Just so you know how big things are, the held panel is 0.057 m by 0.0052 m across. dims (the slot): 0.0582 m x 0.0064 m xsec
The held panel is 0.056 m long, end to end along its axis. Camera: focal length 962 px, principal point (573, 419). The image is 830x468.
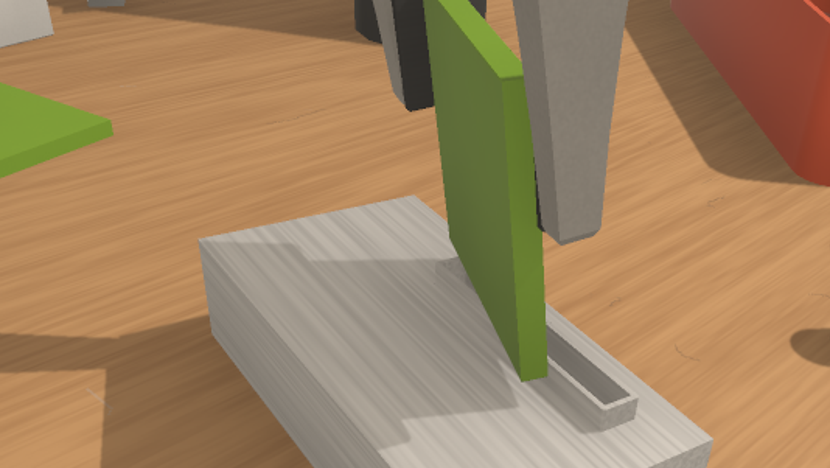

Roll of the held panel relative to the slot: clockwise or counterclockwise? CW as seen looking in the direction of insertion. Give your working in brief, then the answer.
Across its bottom, its midline runs from (481, 303) to (506, 299)
Matched to the slot, that would run from (483, 305) to (504, 297)
So it's rolled about 18° clockwise
=> clockwise
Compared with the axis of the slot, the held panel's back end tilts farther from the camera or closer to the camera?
closer
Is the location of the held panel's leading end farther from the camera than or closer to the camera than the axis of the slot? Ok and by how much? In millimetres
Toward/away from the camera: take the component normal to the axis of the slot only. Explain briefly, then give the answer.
Bottom at (494, 301), slot at (529, 324)
Gap along the axis ≈ 0.8 mm
Pushed straight in, it lands at (493, 304)
Its miss has a component of 16.6 px farther from the camera
Scale that way ≈ 2.59 px/mm
Offset = 16.6 / 2.59 = 6.4 mm
=> 6.4 mm farther
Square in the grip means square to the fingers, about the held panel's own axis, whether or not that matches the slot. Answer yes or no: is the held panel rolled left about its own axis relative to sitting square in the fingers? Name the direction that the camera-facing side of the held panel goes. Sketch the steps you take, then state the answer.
Across its bottom, its midline runs from (481, 303) to (506, 299)
Square in the fingers, that would run from (482, 305) to (505, 298)
So it's rolled about 10° left
=> yes
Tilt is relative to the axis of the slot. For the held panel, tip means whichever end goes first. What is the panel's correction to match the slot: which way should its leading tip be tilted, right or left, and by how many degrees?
Left, 7 degrees
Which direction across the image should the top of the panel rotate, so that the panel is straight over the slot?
Right
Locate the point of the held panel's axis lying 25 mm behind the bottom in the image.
(484, 190)
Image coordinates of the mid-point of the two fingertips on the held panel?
(484, 160)
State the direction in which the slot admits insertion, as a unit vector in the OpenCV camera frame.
[-0.11, 0.78, 0.61]
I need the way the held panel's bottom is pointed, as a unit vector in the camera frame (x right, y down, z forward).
[0.02, 0.77, 0.64]
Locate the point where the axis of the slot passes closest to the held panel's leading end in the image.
(529, 321)
